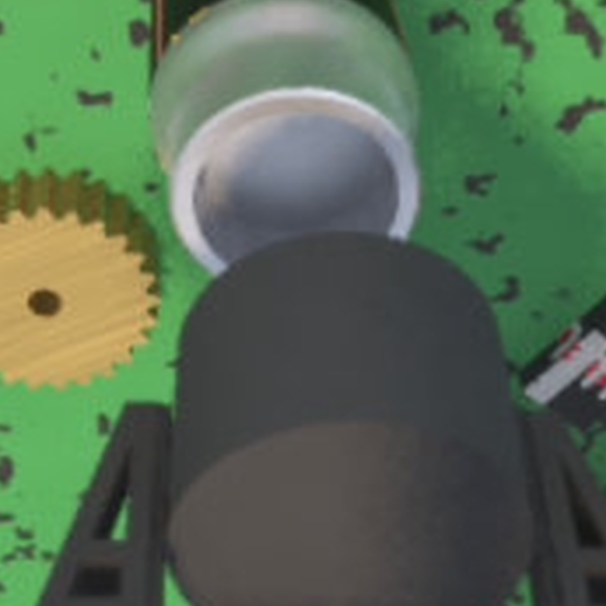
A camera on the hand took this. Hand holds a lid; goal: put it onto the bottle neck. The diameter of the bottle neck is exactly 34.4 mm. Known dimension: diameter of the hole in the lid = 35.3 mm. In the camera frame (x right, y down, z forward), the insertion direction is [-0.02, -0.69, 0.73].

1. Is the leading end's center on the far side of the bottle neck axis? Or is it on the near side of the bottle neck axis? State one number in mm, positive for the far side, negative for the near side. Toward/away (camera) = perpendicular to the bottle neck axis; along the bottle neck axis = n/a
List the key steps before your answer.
Leading end at (339, 359), bottle neck at (296, 201)
Gap along the axis ≈ 34.8 mm
Pushed straight on, it lands at (314, 195)
Its miss has a component of 3.3 px to the near side
Scale that way ≈ 6.13 px/mm
Offset = 3.3 / 6.13 = 0.5 mm
So: -0.5
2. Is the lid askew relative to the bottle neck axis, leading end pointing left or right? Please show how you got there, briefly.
Leading end at (339, 359)
20 mm back along its center line: (346, 484)
If it were straight, that would be at (356, 478)
The difference has a component of 10.4 px left
At about 9.33 px/mm, that's 10.4 / 9.33 = 1.1 mm
Its back end leans asin(1.1 / 20) = 3° that way, so its leading end points right
So: right
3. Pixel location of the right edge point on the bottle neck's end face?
(416, 184)
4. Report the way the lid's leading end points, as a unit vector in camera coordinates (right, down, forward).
[0.03, -0.72, 0.69]
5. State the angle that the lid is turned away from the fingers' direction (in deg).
0
